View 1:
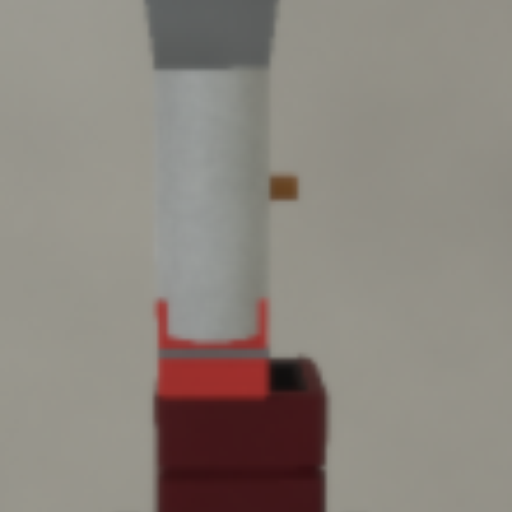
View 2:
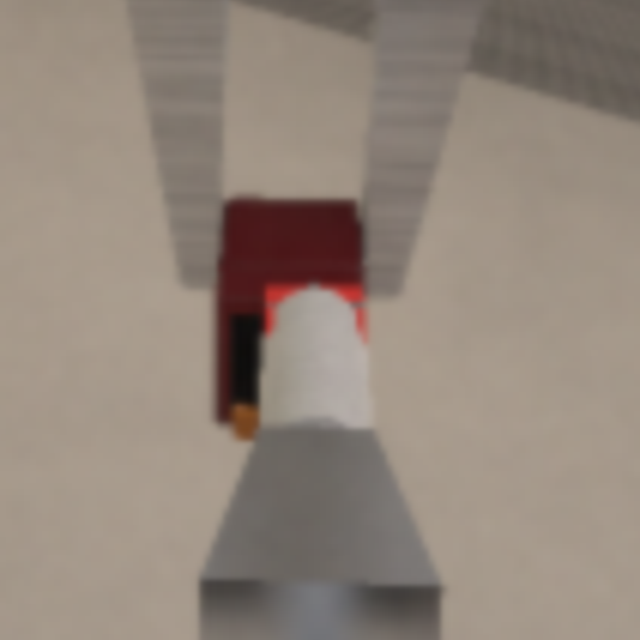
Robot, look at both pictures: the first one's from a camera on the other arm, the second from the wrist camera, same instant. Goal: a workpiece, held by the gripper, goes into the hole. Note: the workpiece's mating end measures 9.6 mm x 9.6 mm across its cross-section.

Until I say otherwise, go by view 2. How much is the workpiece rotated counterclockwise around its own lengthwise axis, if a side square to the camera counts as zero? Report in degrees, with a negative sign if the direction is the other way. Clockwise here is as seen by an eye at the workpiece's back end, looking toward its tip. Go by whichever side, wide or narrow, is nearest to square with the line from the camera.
-2

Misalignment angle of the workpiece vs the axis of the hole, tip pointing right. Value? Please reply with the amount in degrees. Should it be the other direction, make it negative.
0

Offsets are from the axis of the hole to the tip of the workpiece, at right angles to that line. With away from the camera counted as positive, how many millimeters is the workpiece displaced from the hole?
-4.8 mm

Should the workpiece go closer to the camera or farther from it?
Farther

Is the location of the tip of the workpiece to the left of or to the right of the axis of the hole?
Right

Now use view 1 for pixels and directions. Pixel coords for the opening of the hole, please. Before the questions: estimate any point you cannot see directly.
(239, 374)

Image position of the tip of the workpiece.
(213, 385)

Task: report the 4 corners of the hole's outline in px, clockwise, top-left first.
(182, 362), (293, 361), (301, 388), (180, 389)

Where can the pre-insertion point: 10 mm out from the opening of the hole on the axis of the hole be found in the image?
(239, 269)

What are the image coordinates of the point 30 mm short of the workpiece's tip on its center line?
(211, 50)

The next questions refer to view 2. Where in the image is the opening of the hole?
(288, 365)

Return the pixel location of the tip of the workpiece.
(314, 326)

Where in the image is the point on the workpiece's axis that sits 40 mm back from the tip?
(316, 575)

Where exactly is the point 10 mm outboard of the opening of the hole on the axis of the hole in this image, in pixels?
(287, 419)

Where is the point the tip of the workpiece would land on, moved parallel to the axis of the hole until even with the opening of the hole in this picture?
(314, 325)

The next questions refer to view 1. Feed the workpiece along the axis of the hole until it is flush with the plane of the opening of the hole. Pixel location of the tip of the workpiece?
(213, 387)

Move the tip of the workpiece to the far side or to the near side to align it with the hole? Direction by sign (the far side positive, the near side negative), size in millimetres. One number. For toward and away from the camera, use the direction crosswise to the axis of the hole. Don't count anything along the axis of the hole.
4.8

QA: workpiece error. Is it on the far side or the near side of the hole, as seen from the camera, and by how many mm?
Near side, 4.8 mm
